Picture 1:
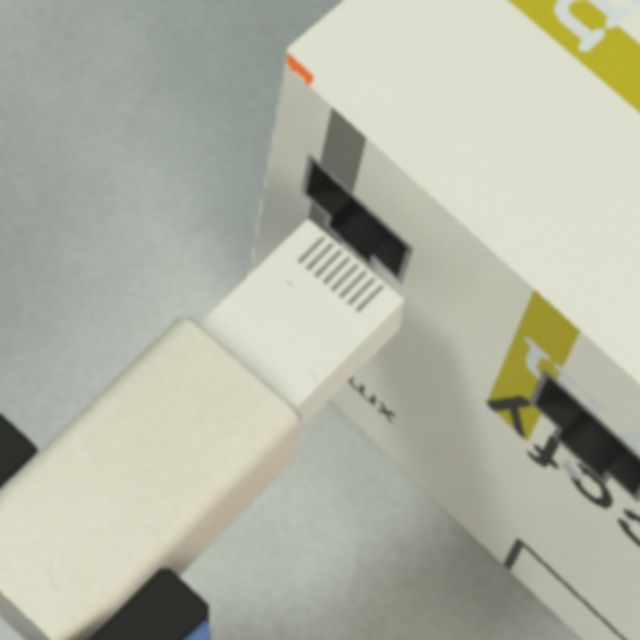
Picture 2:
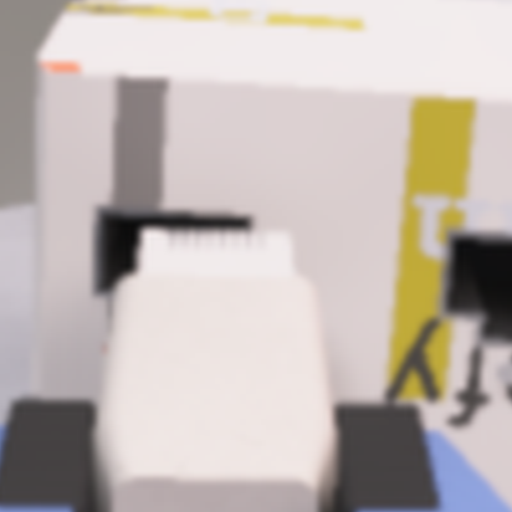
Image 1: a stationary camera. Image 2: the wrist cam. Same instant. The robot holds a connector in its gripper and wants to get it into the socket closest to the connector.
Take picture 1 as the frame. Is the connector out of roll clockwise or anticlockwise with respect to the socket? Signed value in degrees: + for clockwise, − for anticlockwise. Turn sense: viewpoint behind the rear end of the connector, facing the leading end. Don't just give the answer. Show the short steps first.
Across its leading end, its midline runs from (307, 233) to (403, 313)
Matched to the socket, that would run from (308, 232) to (403, 314)
So it's rolled about 2° anticlockwise
So: -2

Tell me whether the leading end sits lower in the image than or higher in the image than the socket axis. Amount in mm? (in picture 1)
Lower, 3.6 mm

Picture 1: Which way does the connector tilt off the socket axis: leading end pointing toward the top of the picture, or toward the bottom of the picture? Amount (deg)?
Up, 3 deg

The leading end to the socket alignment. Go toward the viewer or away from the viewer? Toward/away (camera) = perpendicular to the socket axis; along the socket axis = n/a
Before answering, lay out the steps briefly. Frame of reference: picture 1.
Picture 1: leading end at (355, 272), socket at (355, 219)
Picture 2: leading end at (216, 269), socket at (171, 256)
Let g be the gap along the axis, d the offset away from picture 1's camera, and s the offset downward in picture 1
s ≈ 3.6 mm
In picture 1 it looks 3.3 mm out along the axis: 0.93 g + 0.38 d = 3.3
In picture 2 it looks 0.4 mm out along the axis: 0.34 g + 0.94 d + 0.1 s = 0.4
Solving: g = 4.1 mm, d = -1.5 mm
So: Away
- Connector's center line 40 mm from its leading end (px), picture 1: (45, 577)
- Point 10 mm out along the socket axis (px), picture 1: (279, 287)
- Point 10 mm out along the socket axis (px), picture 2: (163, 298)
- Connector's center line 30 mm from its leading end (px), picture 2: (214, 437)
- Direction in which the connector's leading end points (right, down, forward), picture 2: [-0.02, -0.41, 0.91]
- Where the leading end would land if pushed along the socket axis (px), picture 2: (218, 252)
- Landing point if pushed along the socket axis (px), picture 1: (387, 244)
